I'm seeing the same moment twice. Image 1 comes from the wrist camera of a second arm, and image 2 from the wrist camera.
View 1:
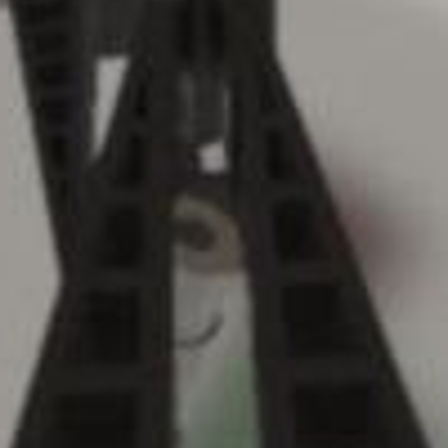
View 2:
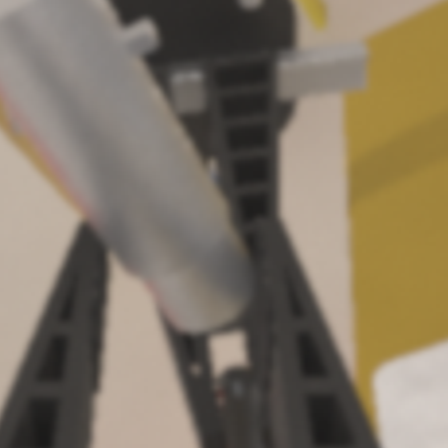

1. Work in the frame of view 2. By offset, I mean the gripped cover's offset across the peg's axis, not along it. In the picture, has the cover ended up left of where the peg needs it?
Yes

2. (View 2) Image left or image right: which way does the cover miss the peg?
Image left

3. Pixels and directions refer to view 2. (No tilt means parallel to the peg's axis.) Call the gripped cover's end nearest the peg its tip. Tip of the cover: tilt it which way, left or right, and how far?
20.9° to the left

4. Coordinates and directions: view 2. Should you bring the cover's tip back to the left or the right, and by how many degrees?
The left, 20.9°

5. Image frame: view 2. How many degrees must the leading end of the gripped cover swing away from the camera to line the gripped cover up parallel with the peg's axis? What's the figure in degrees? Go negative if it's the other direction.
1.6

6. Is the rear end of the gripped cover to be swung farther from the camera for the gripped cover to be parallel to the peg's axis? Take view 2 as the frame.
No

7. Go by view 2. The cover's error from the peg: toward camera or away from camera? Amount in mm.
Away from camera, 5.6 mm.

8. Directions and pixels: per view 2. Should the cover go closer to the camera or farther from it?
Closer
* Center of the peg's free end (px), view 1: (205, 139)
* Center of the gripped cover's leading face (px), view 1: (194, 233)
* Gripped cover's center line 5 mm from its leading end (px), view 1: (183, 259)
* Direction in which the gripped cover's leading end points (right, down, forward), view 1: [0.33, -0.83, -0.44]
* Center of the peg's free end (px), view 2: (236, 373)
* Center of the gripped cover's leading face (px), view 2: (213, 294)
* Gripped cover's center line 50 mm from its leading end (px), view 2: (37, 26)
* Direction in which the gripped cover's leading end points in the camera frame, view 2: [0.44, 0.70, 0.56]
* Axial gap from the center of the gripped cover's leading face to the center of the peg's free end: 12.3 mm
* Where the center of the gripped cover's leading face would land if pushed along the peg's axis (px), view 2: (219, 349)
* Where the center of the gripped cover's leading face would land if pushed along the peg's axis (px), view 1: (191, 165)

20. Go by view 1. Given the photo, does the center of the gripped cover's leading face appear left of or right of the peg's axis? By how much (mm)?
Left, 2.1 mm

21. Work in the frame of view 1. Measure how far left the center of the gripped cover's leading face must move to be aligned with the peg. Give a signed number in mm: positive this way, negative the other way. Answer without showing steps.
-2.1
